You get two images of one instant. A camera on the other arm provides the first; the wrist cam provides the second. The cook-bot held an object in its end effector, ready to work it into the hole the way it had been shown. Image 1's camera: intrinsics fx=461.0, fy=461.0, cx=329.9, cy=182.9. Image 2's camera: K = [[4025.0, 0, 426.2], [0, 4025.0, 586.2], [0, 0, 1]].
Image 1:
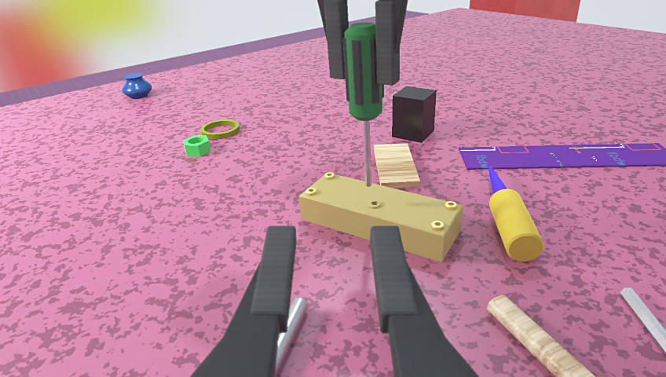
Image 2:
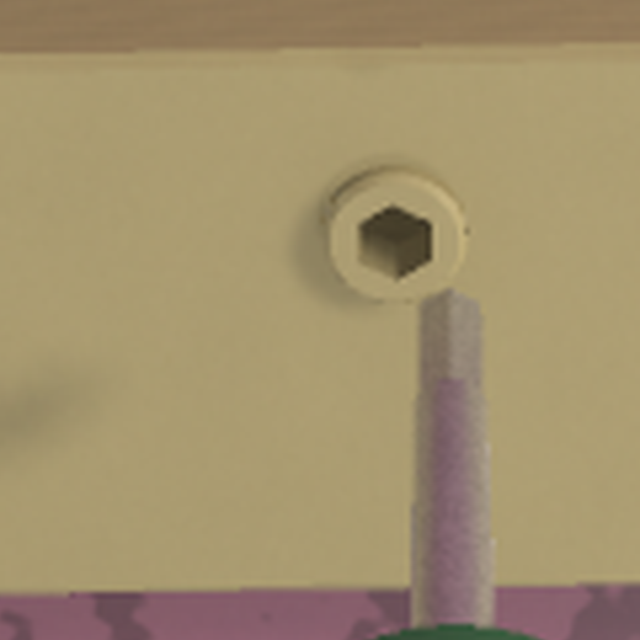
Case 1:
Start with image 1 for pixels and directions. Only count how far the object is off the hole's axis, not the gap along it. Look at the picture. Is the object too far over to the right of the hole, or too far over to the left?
left
